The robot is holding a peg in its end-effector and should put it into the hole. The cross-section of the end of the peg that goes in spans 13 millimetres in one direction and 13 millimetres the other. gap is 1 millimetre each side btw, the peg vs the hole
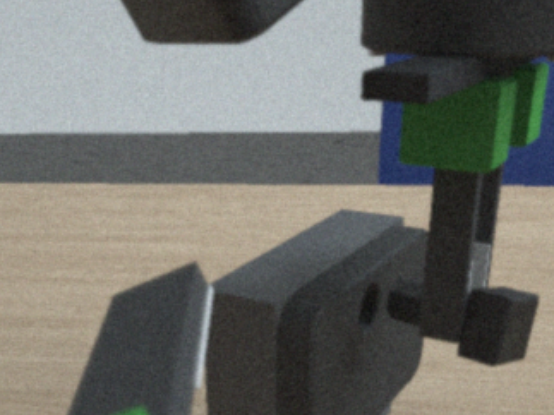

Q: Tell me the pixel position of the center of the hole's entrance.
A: (369, 307)
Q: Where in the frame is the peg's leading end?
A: (398, 297)
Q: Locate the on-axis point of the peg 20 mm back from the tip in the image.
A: (456, 313)
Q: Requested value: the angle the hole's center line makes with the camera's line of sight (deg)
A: 70°
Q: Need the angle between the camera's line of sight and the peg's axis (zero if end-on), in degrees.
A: 60°
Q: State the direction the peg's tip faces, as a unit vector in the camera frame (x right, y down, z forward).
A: [-0.70, -0.28, 0.65]
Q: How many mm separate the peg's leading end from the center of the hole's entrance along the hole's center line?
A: 9 mm
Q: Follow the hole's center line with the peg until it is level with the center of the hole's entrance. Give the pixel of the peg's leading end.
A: (371, 292)
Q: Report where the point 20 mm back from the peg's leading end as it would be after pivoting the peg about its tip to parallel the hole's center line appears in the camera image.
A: (462, 309)
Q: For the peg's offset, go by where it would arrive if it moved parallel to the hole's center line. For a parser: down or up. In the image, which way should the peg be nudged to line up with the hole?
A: down
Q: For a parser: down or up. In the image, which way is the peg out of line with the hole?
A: up
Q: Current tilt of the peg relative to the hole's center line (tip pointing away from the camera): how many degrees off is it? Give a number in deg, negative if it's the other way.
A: 11
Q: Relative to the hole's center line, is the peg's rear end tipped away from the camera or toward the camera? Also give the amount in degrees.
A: toward, 11°
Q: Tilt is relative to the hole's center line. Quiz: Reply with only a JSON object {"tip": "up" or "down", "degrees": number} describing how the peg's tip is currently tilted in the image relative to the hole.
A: {"tip": "up", "degrees": 5}
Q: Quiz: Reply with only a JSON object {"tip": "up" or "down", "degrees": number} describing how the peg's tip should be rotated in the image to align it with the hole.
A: {"tip": "down", "degrees": 5}
